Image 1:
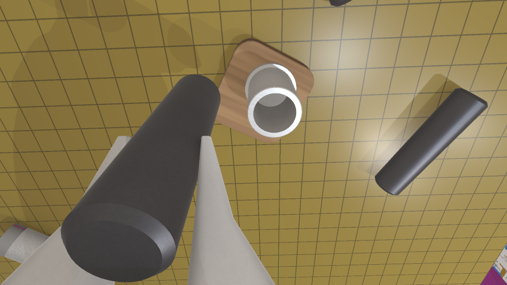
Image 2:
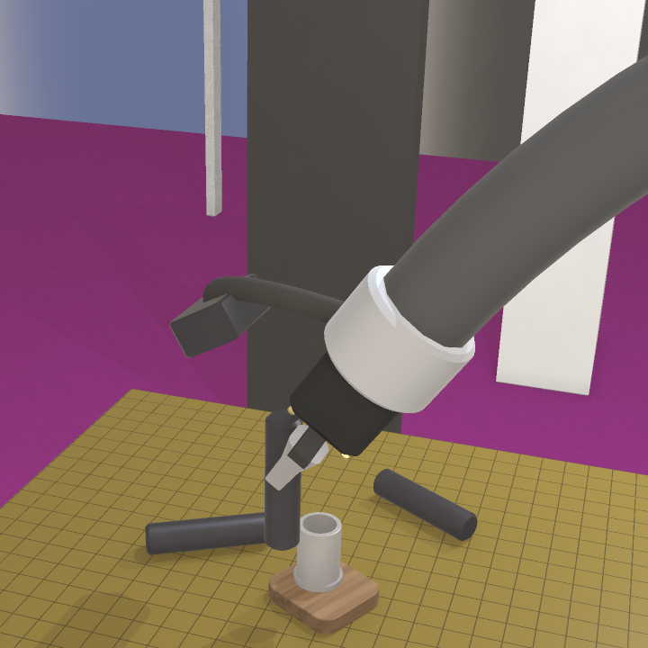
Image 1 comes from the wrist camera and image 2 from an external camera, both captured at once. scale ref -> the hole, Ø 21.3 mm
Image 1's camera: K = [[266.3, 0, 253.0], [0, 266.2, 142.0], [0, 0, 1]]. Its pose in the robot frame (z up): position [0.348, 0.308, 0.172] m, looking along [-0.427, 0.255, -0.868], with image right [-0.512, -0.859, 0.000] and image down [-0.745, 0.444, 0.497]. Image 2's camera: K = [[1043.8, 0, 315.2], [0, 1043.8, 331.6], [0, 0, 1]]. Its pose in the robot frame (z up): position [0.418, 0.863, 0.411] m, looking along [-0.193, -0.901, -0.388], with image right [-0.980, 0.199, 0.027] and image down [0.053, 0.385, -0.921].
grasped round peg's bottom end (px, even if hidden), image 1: [197, 96]
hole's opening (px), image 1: [274, 113]
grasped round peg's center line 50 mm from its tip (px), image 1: [166, 155]
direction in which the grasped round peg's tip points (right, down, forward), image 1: [0.00, -0.50, 0.87]
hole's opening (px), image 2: [319, 523]
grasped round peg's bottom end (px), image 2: [281, 542]
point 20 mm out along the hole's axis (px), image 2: [320, 496]
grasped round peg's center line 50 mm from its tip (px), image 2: [283, 468]
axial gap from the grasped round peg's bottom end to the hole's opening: 6 mm
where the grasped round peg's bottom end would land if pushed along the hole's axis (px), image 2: [281, 551]
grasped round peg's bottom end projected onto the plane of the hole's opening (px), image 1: [200, 91]

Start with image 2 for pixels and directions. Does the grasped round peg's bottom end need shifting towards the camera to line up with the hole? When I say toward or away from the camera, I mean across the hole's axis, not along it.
no

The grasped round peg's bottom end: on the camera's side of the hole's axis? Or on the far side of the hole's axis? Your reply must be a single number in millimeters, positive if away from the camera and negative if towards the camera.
-30

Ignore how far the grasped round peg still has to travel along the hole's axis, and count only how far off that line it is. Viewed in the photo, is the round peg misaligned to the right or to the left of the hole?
Left

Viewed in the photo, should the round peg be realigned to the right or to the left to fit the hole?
Right
